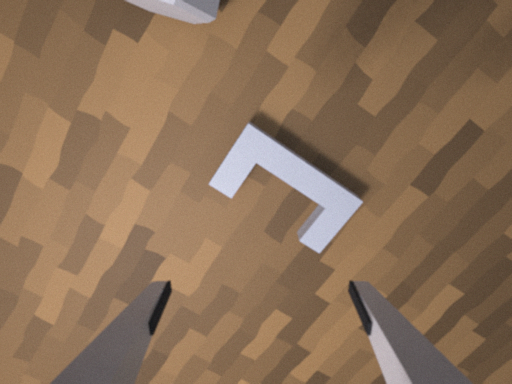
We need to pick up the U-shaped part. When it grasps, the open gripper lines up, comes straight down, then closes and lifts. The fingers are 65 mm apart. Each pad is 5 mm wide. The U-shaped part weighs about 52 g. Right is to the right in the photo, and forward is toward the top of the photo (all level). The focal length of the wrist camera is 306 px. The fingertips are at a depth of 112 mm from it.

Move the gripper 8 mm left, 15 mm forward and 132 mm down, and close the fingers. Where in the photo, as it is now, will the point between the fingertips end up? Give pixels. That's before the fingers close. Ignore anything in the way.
[249, 161]

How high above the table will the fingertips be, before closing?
10 mm

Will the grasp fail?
Yes.
